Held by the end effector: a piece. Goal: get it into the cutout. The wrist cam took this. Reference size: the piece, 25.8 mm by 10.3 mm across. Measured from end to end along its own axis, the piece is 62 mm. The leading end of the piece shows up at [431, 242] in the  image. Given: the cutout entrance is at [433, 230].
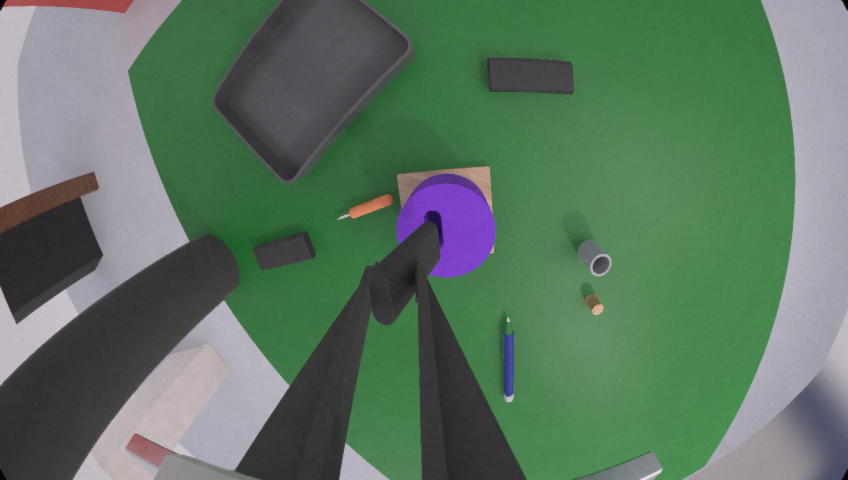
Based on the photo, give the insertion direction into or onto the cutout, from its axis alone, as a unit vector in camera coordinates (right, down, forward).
[0.10, -0.36, 0.93]

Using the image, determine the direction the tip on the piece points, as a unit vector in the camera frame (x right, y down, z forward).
[0.35, -0.36, 0.87]

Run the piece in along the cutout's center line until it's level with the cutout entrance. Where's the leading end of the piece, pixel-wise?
[433, 230]

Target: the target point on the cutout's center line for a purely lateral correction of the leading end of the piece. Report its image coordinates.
[431, 242]

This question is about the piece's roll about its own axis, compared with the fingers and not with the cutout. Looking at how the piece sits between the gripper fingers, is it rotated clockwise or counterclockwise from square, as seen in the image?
Counterclockwise

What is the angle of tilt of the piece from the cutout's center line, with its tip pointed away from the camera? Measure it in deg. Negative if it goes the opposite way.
-4

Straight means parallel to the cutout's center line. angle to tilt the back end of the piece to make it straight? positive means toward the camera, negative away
+4°

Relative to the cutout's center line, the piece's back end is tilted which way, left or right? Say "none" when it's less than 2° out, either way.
left

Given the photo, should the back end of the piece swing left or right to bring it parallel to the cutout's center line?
right

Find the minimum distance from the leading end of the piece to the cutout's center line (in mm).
0.0 mm
